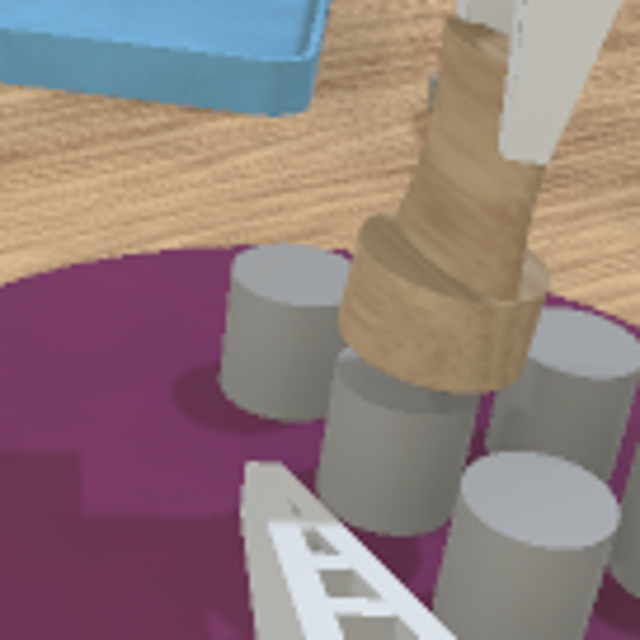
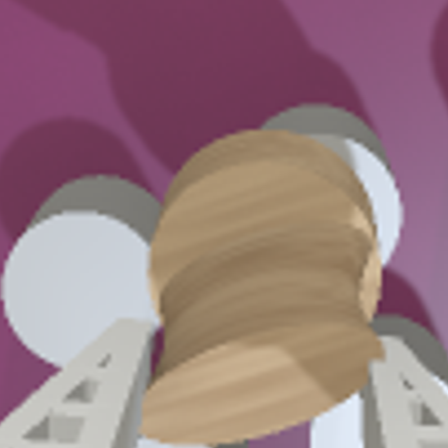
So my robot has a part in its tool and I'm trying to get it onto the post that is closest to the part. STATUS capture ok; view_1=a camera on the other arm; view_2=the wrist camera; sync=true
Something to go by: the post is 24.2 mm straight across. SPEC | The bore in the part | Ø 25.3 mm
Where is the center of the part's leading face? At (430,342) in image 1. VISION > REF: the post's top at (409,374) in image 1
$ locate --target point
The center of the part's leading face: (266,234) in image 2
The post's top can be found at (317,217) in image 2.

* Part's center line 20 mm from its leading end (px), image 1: (462,227)
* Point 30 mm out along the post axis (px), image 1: (439,207)
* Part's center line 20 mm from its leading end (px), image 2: (263,288)
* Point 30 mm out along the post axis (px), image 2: (321,276)
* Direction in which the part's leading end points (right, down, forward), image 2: [-0.01, -0.39, 0.92]
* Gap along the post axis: 10.2 mm
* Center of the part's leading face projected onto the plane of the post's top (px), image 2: (268,216)
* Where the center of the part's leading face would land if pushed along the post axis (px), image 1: (420,397)

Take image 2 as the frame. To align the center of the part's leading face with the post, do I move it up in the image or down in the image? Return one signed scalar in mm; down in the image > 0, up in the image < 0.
0.1

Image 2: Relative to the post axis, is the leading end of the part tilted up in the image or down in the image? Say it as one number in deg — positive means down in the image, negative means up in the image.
-5
